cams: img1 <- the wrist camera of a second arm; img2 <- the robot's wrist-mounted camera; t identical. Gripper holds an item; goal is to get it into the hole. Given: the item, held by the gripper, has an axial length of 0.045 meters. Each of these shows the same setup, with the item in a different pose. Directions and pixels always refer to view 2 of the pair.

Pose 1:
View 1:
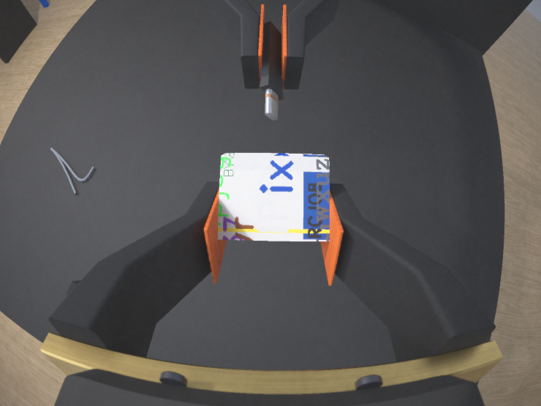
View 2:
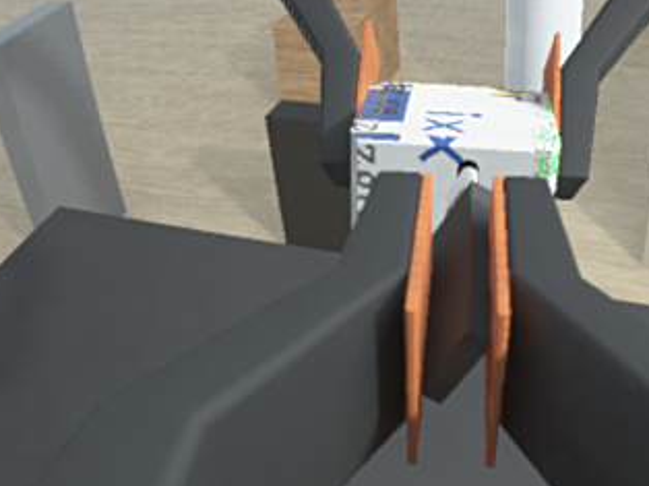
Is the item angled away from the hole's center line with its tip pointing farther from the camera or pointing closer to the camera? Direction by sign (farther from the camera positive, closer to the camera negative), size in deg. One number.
-2

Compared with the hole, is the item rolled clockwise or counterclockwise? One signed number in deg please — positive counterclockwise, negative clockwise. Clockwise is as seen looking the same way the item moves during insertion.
-29

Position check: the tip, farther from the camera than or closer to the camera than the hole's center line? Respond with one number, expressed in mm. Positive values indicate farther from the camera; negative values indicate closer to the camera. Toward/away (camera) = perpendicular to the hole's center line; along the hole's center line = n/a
-5.9
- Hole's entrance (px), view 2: (467, 180)

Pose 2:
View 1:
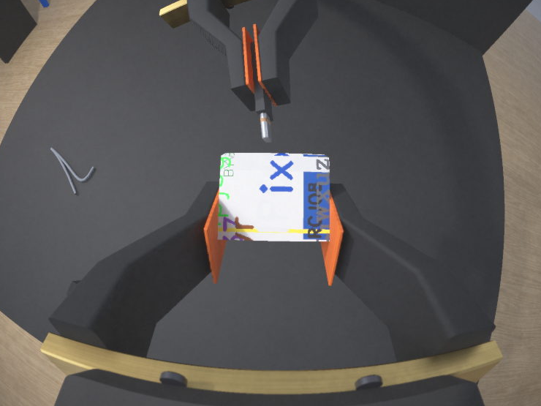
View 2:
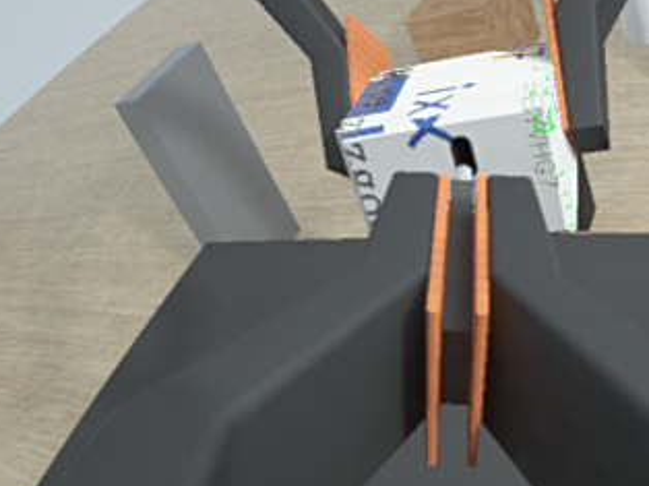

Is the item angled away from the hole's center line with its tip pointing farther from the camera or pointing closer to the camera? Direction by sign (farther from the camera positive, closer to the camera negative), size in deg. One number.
3

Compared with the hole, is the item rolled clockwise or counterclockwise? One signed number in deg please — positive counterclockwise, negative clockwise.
-15

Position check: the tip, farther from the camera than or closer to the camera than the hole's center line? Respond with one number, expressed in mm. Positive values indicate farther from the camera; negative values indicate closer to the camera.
0.8
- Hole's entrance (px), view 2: (463, 157)

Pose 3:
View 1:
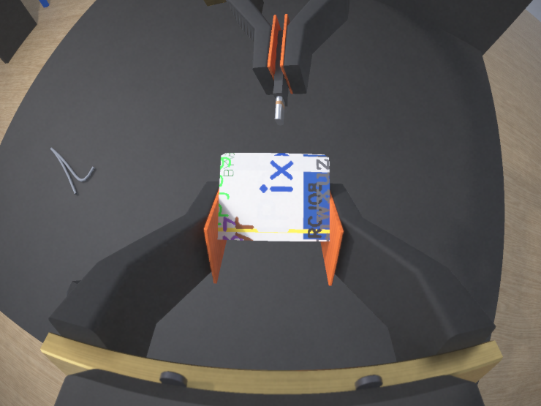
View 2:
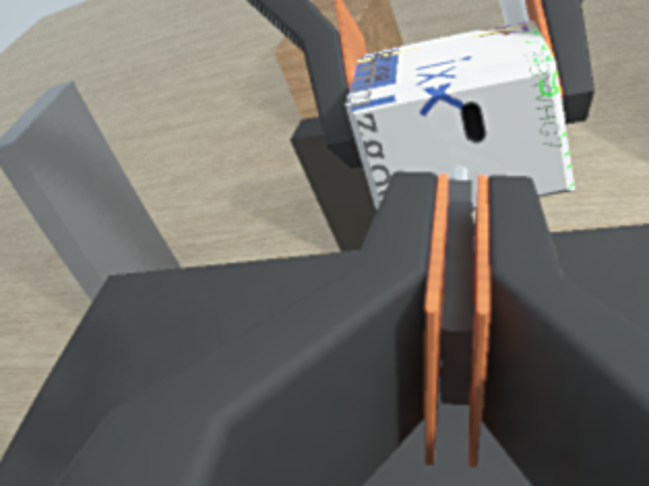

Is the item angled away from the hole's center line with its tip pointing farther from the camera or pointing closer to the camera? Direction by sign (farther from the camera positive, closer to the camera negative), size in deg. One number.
0

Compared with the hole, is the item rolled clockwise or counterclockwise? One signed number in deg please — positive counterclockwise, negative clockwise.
-14

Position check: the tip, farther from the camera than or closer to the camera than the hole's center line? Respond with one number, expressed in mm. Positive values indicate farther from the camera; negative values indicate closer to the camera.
3.6
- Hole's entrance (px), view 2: (473, 122)

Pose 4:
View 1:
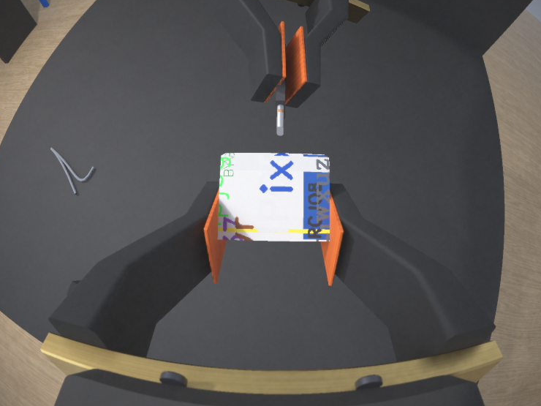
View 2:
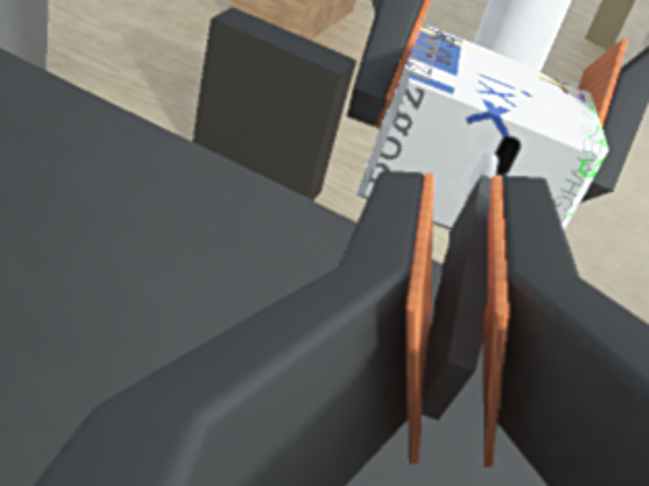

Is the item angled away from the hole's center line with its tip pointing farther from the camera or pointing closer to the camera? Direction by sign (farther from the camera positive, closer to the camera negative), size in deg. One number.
-10

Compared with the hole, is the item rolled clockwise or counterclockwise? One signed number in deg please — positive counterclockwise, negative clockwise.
-2

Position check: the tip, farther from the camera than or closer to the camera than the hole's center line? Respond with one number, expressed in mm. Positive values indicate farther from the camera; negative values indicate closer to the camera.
-2.6
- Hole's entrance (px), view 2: (504, 156)
